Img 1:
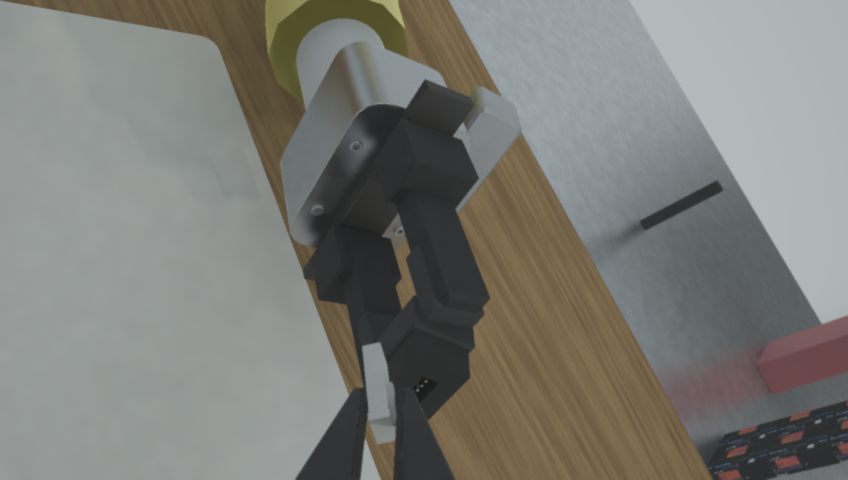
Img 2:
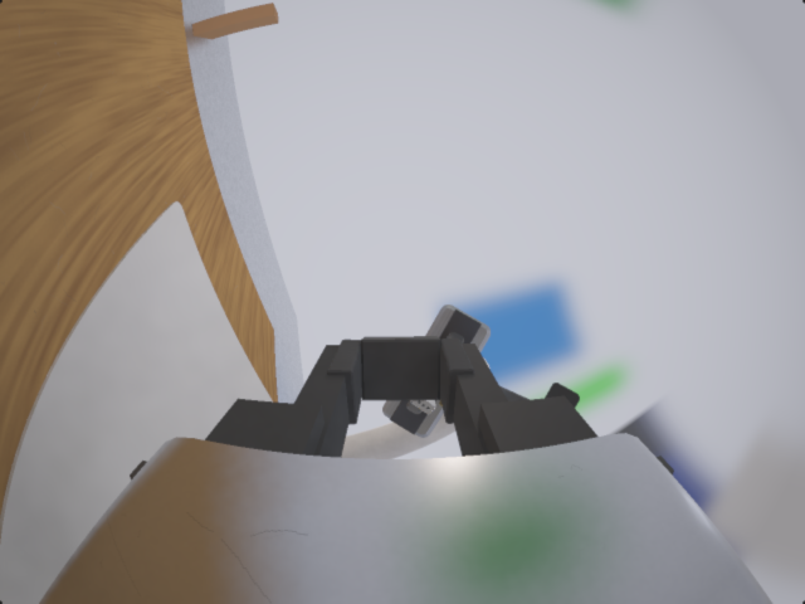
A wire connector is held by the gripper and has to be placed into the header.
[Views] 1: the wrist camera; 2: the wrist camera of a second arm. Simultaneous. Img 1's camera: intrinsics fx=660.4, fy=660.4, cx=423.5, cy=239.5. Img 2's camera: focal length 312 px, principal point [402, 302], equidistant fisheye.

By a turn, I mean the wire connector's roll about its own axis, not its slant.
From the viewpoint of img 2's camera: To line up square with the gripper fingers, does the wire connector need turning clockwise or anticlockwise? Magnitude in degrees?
Anticlockwise, 8°
